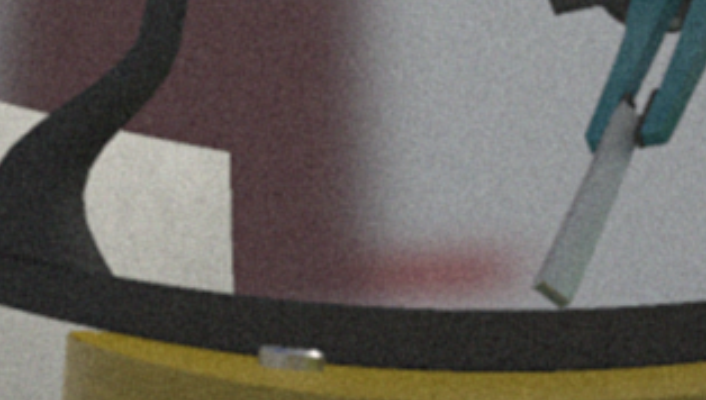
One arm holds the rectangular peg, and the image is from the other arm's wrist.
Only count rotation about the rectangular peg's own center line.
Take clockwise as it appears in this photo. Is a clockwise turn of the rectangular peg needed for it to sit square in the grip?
Yes

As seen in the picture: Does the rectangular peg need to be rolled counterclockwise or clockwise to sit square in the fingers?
Clockwise
